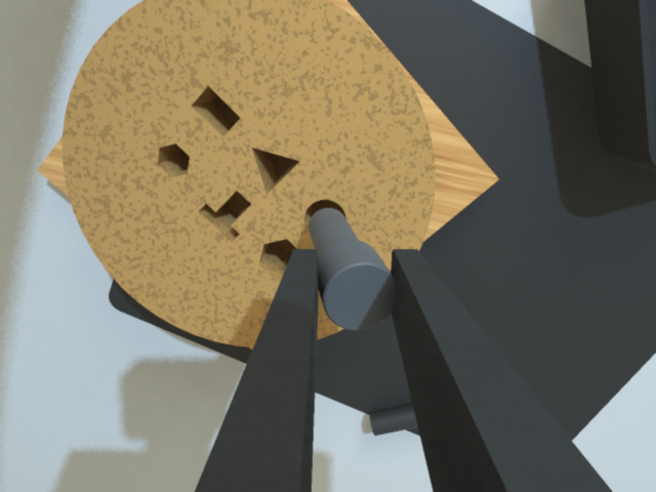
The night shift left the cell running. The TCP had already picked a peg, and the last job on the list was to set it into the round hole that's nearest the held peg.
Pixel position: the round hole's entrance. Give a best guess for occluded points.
(325,219)
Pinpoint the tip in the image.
(326,225)
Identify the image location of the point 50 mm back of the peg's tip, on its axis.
(354,282)
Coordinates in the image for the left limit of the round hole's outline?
(304,216)
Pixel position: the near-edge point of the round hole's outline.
(328,199)
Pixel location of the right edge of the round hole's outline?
(345,223)
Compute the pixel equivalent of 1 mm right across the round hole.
2.5
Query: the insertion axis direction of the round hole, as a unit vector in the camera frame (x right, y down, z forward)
[0.05, -0.37, 0.93]
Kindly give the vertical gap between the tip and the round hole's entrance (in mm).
6 mm
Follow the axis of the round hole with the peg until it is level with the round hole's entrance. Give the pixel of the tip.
(327,219)
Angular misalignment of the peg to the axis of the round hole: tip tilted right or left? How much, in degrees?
left, 12 deg
